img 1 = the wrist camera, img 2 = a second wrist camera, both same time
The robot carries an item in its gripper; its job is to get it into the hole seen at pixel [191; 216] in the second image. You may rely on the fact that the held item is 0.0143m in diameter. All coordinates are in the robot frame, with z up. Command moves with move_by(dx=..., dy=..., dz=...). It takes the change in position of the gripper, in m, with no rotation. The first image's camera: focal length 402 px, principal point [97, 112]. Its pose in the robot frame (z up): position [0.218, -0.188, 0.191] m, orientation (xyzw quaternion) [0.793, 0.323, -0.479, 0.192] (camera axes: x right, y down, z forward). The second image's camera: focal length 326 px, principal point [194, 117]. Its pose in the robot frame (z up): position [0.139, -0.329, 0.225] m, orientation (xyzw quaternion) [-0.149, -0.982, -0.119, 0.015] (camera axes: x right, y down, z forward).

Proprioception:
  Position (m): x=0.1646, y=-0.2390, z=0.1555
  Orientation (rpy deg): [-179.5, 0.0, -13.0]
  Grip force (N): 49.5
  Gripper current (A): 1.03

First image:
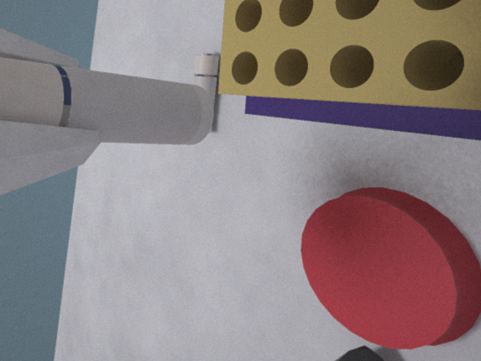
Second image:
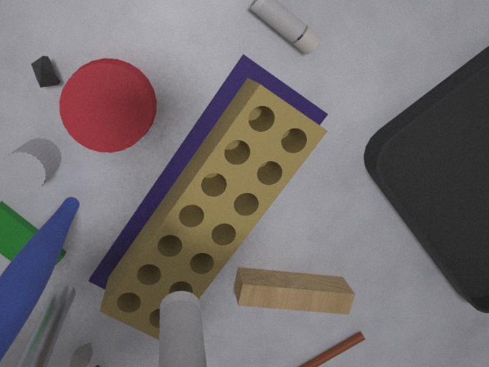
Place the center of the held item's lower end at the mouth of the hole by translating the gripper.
move_by(dx=-0.0038, dy=0.0186, dz=-0.0899)
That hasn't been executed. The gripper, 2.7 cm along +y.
move_by(dx=0.0000, dy=0.0270, dz=0.0000)
